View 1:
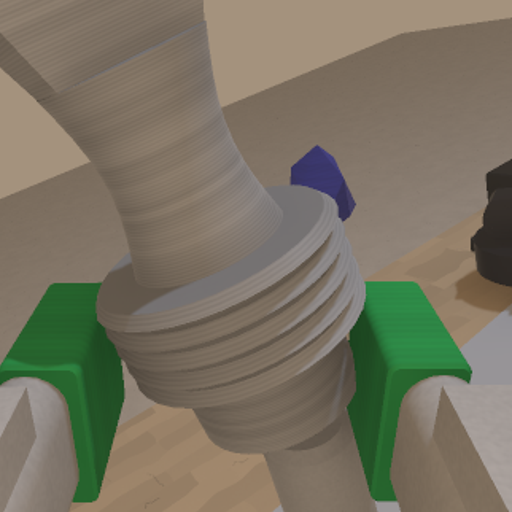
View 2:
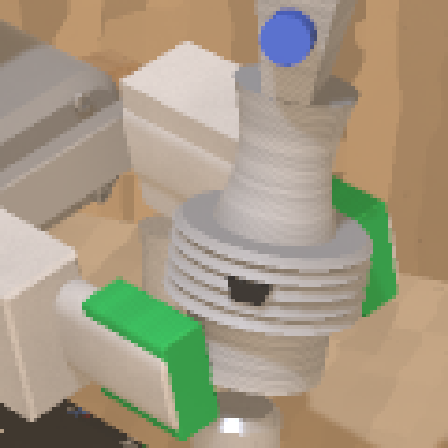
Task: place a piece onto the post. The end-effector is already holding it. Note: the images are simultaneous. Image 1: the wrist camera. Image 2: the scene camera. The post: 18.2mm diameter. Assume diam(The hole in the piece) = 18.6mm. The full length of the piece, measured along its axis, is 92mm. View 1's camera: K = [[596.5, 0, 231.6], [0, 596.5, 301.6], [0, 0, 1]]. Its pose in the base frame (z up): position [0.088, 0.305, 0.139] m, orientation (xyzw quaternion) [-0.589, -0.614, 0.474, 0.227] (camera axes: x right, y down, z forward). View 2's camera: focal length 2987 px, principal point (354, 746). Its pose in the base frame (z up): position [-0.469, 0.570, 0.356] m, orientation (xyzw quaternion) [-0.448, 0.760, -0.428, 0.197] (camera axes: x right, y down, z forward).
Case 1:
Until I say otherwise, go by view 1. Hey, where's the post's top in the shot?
(304, 423)
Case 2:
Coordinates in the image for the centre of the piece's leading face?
(278, 393)
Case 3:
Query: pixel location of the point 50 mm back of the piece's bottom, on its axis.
(155, 132)
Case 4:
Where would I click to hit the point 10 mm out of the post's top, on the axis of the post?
(291, 380)
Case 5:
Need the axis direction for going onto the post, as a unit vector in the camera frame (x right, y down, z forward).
[0.28, 0.85, 0.45]
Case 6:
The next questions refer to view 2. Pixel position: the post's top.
(239, 404)
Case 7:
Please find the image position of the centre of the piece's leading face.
(251, 366)
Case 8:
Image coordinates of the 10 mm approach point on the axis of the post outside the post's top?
(242, 361)
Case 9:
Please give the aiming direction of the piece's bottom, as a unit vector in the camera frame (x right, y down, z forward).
[-0.16, 0.86, 0.48]
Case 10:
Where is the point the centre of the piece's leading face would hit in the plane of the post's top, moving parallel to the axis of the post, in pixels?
(249, 401)
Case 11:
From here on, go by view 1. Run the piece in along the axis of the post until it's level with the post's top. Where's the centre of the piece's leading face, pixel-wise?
(289, 426)
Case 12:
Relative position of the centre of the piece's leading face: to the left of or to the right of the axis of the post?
left
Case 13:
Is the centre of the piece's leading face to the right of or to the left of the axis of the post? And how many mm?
left, 2.9 mm
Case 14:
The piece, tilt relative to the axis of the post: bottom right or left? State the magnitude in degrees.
right, 7 degrees
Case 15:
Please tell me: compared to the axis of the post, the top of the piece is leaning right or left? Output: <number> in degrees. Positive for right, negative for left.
-7
